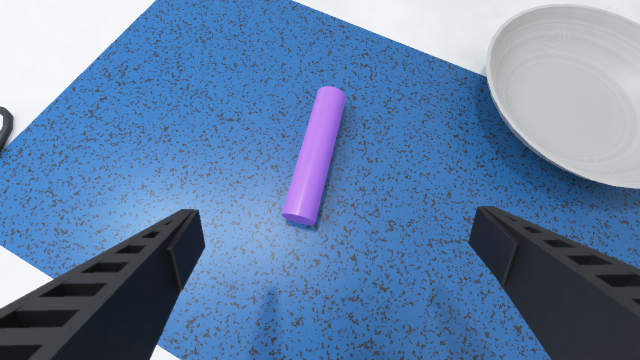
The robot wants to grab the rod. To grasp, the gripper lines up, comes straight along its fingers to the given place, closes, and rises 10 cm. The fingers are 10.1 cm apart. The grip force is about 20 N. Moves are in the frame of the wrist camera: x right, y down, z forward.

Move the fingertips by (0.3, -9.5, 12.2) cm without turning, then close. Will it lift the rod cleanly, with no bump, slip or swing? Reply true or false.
false

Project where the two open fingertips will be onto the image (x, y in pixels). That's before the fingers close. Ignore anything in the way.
(268, 81) and (396, 81)

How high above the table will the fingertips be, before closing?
2.5 cm
